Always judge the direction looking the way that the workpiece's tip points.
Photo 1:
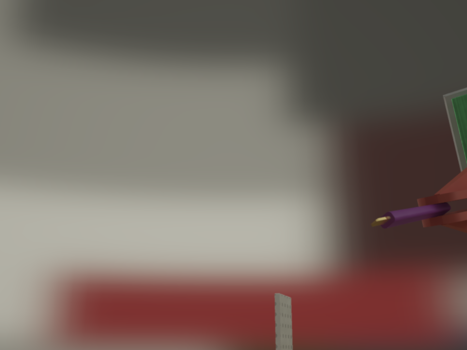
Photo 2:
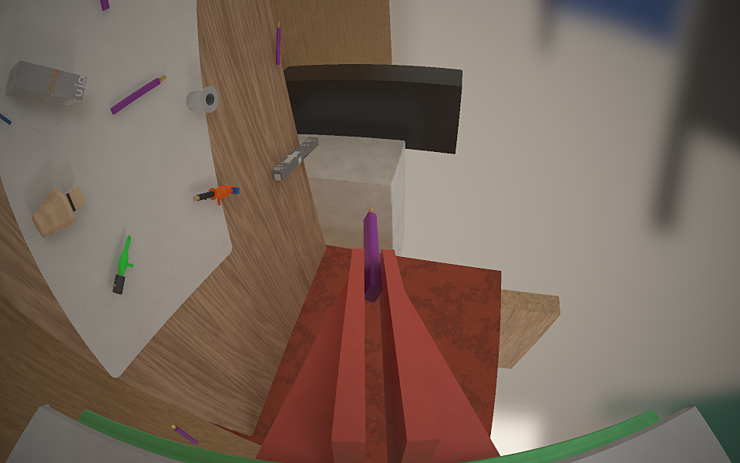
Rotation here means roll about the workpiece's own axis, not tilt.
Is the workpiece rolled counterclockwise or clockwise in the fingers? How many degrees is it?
Clockwise, 27°
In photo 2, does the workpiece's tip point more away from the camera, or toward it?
Away
